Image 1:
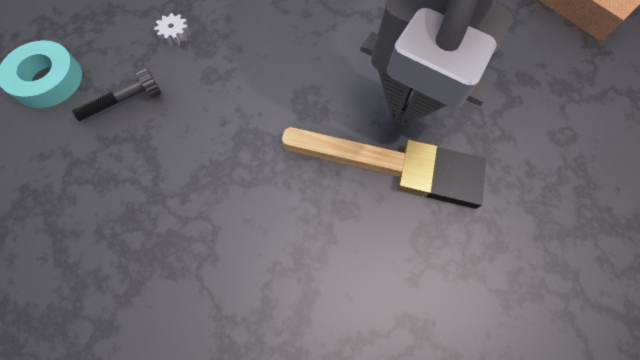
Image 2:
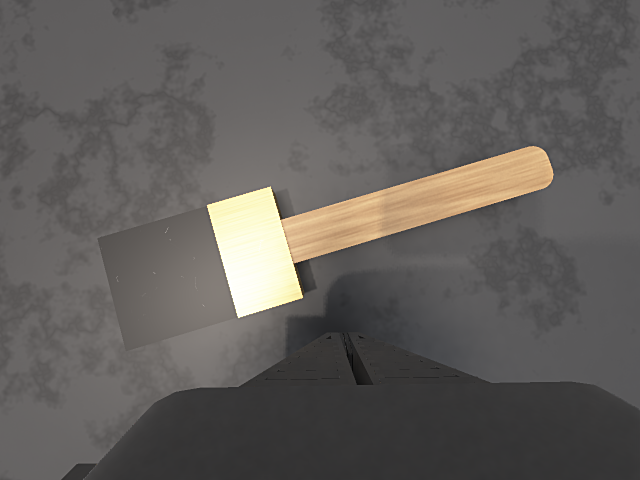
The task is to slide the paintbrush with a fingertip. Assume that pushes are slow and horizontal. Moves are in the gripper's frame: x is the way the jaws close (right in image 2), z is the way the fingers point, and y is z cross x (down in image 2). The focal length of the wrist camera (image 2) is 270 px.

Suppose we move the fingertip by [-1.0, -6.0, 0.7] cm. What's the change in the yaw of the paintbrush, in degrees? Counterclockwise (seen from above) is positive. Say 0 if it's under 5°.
17

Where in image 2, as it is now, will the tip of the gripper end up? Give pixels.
[317, 201]

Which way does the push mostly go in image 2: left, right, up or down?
up

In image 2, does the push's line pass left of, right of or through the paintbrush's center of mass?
Right of it

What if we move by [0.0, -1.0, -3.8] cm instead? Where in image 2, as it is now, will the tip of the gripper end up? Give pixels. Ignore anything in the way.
[354, 374]

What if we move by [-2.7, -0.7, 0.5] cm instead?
[279, 327]

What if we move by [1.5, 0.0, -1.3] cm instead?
[386, 363]
